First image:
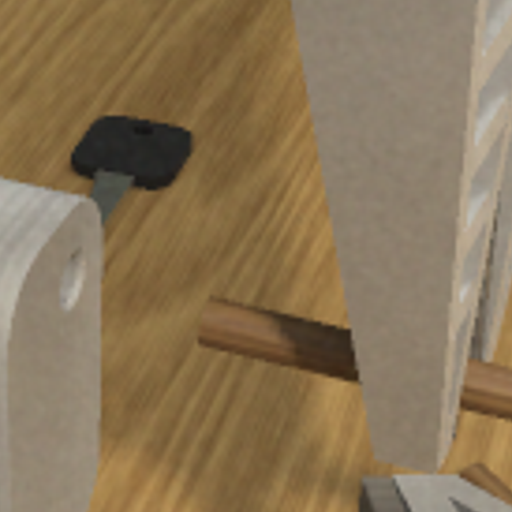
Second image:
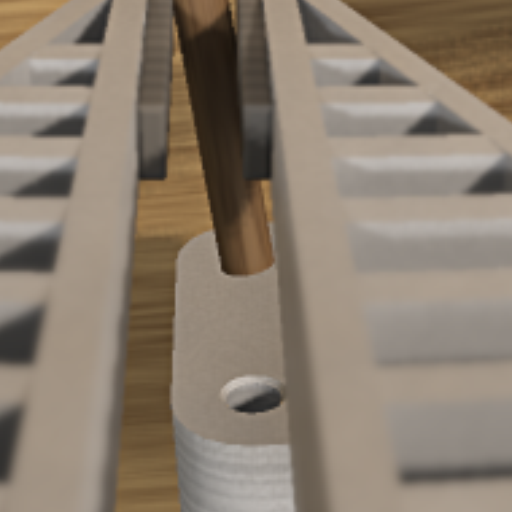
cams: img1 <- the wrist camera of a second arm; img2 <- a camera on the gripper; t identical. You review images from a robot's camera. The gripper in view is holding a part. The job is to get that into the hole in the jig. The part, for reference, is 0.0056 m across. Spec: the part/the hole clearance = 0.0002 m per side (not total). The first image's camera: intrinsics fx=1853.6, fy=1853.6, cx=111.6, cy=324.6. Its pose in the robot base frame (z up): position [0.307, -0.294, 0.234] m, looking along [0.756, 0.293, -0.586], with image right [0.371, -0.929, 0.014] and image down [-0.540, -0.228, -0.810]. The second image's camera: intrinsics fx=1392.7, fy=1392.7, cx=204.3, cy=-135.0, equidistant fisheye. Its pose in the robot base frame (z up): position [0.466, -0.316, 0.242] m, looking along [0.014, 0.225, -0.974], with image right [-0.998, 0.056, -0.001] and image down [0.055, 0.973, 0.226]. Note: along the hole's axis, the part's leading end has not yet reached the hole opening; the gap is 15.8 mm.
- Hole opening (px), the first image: [72, 280]
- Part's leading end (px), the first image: [204, 320]
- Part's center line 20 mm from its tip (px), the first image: [382, 363]
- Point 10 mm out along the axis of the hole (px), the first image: [155, 300]
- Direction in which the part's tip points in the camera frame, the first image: [-0.96, -0.23, 0.15]
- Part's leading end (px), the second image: [247, 264]
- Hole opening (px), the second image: [253, 393]
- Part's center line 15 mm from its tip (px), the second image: [223, 131]
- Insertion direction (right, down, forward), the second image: [0.06, 0.97, 0.23]
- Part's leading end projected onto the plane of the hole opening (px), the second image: [254, 388]
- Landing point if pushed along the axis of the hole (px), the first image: [72, 288]

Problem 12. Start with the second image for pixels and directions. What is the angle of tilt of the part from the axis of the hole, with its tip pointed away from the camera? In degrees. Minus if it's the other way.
-5

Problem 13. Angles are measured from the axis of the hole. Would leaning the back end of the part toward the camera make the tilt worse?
No

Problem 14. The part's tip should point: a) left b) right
a

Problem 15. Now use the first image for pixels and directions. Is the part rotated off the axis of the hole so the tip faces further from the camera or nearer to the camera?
Nearer

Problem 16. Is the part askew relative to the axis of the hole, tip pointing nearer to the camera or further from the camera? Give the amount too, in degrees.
8° nearer
